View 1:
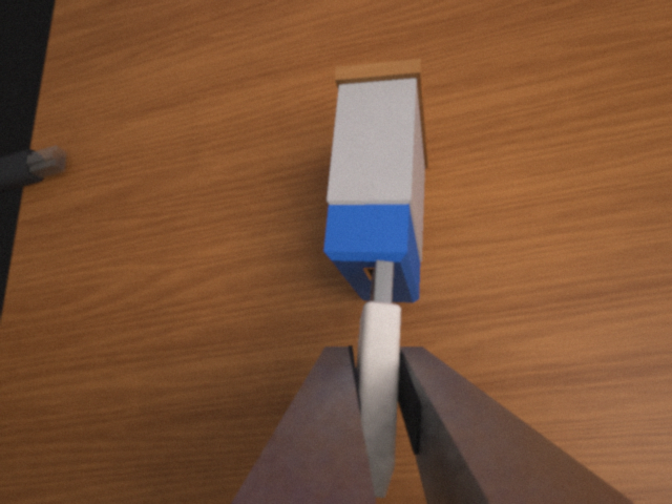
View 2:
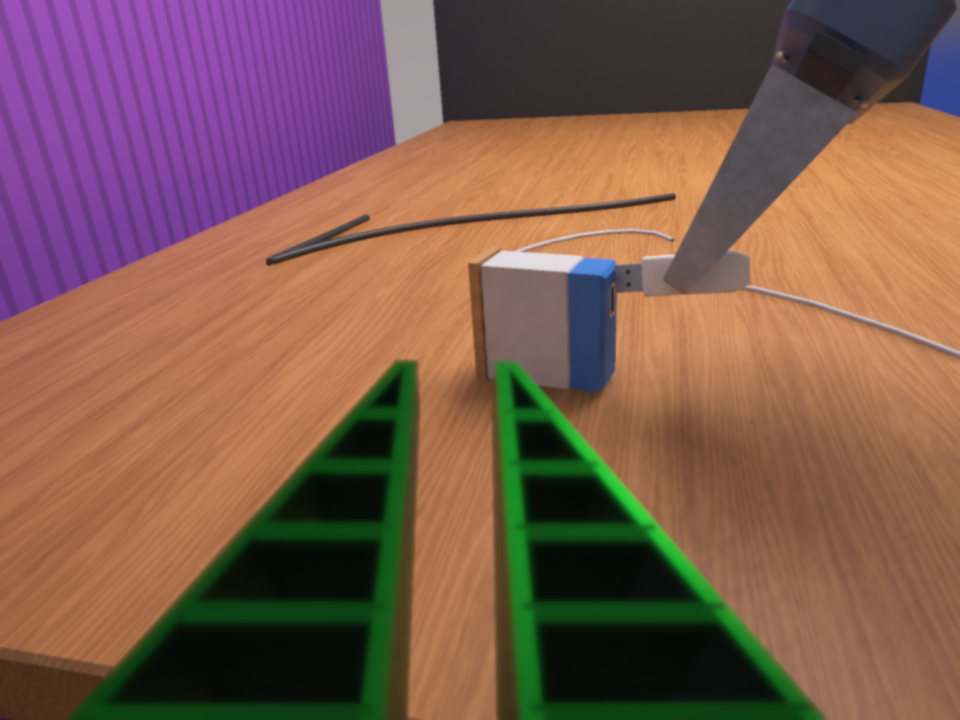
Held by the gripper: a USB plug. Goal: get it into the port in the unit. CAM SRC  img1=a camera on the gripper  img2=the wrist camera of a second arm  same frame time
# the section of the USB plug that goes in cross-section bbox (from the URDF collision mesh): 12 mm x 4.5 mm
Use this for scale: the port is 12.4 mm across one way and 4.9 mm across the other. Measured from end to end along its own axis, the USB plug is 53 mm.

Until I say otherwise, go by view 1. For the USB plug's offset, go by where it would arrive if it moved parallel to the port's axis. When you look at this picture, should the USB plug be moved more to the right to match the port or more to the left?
left
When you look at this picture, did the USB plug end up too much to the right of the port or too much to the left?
right
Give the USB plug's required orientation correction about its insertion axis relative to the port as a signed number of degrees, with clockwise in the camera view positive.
-14°
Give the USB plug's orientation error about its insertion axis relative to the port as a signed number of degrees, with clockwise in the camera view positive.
14°
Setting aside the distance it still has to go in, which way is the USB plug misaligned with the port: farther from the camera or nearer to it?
Nearer
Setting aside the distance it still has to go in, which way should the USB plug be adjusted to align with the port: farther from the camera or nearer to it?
Farther
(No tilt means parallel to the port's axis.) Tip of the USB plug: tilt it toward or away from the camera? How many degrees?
Toward, 8°
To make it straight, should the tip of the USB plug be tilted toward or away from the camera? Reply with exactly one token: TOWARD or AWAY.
TOWARD
